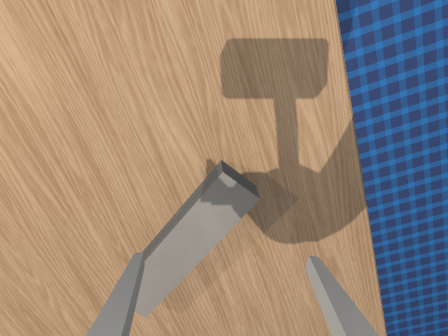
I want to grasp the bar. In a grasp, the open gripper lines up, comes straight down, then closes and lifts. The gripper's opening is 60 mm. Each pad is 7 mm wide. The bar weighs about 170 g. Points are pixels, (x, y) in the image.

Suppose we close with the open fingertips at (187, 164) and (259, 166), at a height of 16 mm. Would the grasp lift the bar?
No.
